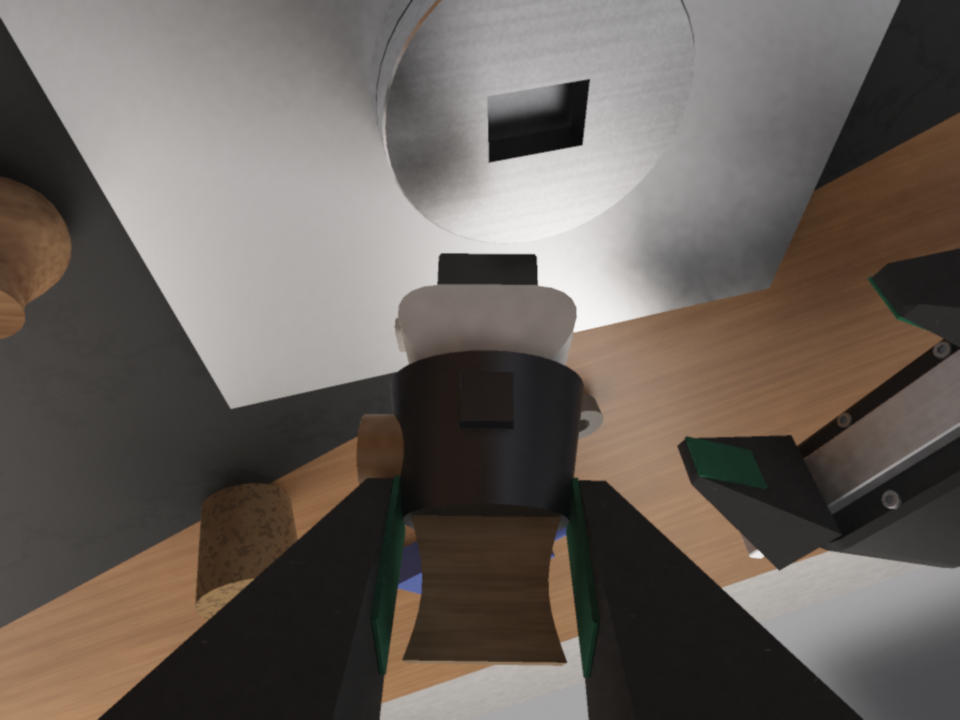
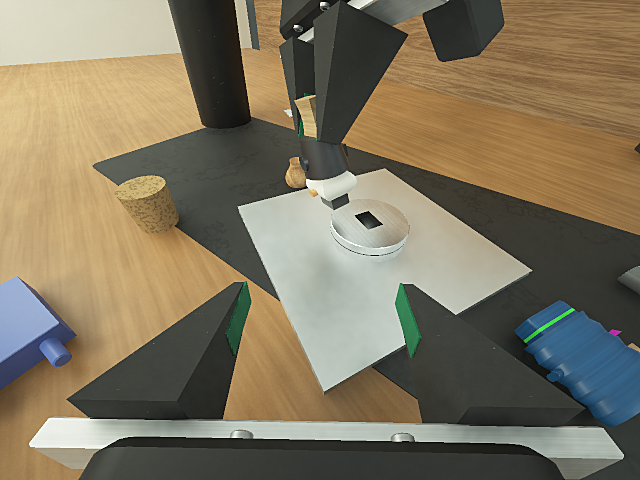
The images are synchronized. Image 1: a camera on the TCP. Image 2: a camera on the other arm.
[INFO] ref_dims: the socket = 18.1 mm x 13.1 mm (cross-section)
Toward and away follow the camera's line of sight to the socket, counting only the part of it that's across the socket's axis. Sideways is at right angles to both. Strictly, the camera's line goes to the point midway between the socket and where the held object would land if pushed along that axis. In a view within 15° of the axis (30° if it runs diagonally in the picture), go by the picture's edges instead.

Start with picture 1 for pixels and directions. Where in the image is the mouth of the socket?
(537, 122)
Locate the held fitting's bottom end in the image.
(487, 272)
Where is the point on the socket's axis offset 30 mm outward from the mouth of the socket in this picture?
(599, 232)
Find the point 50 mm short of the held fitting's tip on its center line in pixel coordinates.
(485, 543)
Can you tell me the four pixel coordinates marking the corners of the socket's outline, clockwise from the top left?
(487, 96), (590, 78), (582, 145), (488, 163)
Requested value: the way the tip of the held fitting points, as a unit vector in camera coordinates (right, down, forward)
[0.01, -0.89, 0.45]
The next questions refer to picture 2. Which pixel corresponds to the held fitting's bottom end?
(335, 203)
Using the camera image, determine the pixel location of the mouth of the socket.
(368, 219)
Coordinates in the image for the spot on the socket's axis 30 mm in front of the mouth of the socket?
(375, 183)
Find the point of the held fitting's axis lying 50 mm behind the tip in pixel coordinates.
(315, 128)
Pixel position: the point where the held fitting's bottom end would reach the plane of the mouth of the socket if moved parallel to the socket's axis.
(334, 217)
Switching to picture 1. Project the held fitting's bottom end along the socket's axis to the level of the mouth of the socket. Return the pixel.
(470, 227)
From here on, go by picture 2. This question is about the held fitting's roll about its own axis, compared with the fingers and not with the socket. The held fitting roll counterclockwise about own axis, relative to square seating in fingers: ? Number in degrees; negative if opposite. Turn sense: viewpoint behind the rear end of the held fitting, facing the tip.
0
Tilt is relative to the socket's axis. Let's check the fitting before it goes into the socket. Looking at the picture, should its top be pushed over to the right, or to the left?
Right
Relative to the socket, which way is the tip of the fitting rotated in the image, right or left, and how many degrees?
Right, 18 degrees
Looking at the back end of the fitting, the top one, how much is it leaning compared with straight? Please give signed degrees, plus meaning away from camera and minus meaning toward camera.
+6°
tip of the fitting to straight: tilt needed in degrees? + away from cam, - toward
+6°
